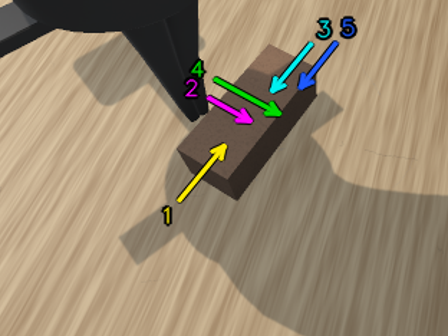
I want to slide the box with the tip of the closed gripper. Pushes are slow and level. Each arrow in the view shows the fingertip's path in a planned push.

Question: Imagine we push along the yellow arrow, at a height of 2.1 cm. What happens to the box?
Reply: It slides along with almost no turn.
